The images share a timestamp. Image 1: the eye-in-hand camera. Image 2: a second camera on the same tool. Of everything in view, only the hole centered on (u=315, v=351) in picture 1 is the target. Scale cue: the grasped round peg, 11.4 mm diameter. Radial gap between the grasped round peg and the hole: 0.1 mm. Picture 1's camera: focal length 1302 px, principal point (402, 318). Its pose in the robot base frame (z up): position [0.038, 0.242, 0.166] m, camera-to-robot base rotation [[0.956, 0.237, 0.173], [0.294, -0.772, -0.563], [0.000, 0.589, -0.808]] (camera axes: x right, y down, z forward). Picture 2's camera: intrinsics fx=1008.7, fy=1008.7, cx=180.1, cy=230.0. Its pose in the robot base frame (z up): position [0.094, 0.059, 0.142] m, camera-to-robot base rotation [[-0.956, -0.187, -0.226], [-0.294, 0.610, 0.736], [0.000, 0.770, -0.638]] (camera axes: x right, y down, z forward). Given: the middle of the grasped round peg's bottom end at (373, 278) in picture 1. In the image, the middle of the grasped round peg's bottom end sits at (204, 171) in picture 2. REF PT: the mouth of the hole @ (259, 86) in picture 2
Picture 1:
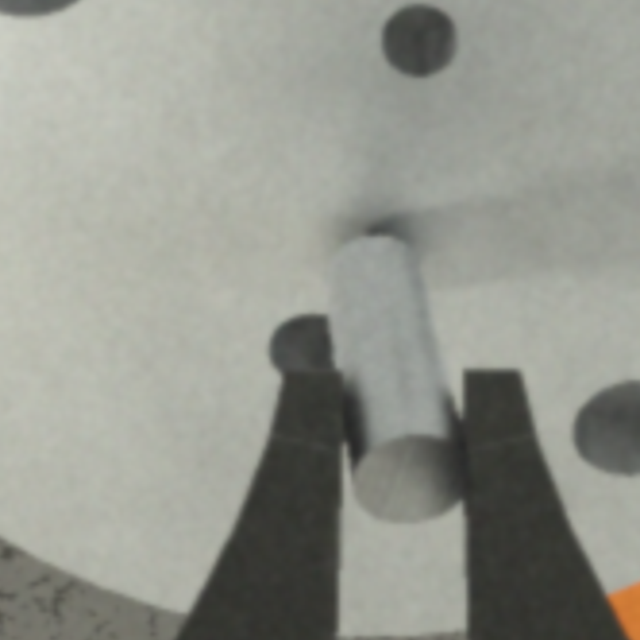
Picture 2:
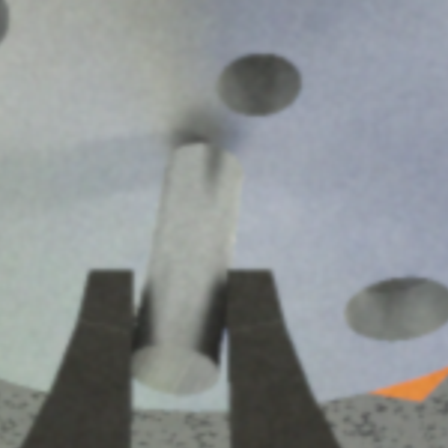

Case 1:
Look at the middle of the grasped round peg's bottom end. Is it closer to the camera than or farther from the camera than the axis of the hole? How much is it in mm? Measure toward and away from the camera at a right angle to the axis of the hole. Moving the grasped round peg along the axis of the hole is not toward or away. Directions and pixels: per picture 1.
13.9 mm closer

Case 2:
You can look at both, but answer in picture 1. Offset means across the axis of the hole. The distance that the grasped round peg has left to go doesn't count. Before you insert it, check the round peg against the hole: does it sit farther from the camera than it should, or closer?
Closer

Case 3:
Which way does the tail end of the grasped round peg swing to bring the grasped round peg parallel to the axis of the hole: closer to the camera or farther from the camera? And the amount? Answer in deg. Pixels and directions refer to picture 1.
1° farther

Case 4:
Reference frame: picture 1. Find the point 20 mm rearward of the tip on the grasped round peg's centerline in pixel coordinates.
(394, 387)

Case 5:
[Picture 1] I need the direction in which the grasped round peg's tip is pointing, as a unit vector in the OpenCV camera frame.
[-0.13, -0.58, 0.80]

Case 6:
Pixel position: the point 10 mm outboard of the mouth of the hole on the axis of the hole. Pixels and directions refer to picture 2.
(263, 138)

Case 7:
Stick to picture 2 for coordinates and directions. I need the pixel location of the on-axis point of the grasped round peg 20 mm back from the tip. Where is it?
(186, 281)

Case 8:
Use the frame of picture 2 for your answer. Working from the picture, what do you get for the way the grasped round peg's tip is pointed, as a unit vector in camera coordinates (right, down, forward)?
[0.13, -0.76, 0.63]

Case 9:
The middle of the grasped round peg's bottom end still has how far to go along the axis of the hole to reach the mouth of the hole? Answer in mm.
3.6 mm

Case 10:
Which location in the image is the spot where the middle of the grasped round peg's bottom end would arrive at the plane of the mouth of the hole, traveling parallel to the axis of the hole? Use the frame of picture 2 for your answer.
(203, 154)

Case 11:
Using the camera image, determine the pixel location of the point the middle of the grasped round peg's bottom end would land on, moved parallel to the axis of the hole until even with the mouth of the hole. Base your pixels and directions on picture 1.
(373, 260)

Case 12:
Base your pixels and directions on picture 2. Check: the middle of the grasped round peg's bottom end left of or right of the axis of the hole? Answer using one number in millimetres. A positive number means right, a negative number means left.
-8.3
